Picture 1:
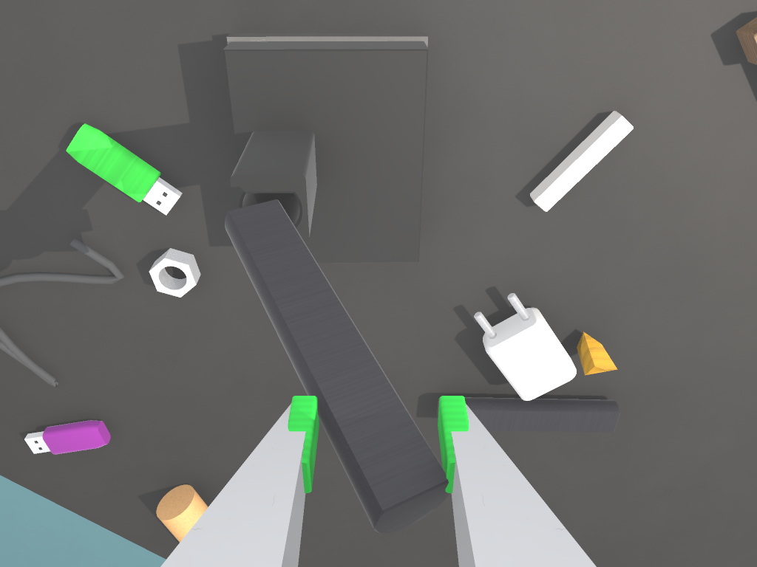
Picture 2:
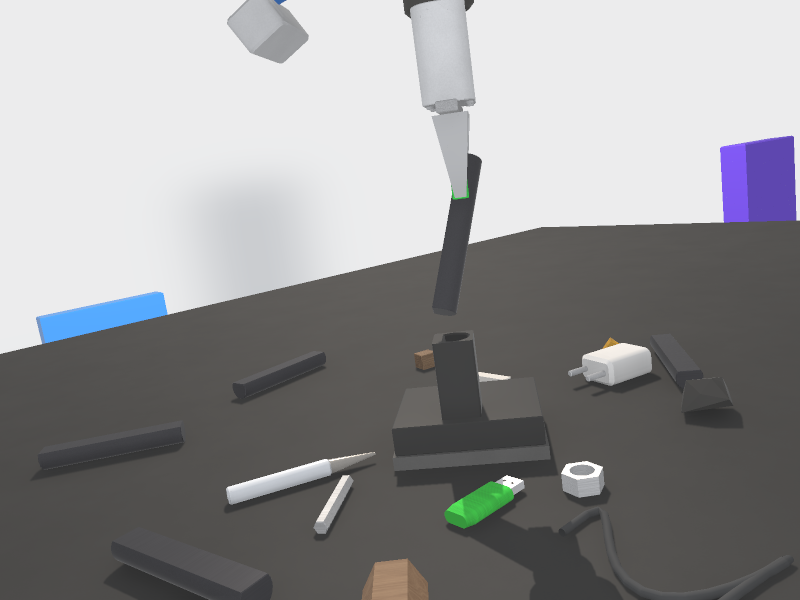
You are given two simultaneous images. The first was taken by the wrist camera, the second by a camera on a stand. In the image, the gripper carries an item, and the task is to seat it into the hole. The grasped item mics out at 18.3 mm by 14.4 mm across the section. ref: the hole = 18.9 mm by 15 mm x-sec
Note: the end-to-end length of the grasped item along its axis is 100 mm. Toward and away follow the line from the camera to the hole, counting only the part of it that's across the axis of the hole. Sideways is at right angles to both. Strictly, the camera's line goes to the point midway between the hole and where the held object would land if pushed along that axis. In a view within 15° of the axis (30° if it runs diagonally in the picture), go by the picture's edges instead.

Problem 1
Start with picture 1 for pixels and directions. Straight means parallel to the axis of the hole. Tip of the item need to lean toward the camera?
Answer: No

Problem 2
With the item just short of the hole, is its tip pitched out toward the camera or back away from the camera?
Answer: Out toward the camera

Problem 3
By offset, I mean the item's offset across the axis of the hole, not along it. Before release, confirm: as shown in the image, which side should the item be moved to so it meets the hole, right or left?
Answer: Right

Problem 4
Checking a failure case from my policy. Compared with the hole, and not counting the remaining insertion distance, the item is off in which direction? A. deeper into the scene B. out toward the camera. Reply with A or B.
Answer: B

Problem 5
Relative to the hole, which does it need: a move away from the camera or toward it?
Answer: away

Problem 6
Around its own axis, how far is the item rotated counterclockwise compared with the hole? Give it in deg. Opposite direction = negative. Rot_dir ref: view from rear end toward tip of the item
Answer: 0

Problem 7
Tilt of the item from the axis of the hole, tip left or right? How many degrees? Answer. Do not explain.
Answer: left, 29 deg

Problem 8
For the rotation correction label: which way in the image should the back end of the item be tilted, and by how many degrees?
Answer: Left, 29°
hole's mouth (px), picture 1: x=270, y=209
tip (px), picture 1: x=254, y=217
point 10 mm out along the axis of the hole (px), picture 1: x=267, y=222
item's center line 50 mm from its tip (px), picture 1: x=318, y=334
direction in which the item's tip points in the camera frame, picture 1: [-0.45, -0.66, 0.60]
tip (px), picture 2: x=441, y=311
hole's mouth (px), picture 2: x=453, y=336
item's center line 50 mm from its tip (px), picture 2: x=454, y=233
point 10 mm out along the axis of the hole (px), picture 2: x=450, y=320
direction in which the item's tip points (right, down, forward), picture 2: [-0.18, 0.96, -0.22]
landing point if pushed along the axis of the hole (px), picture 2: x=444, y=338
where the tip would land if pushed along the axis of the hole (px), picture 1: x=261, y=196
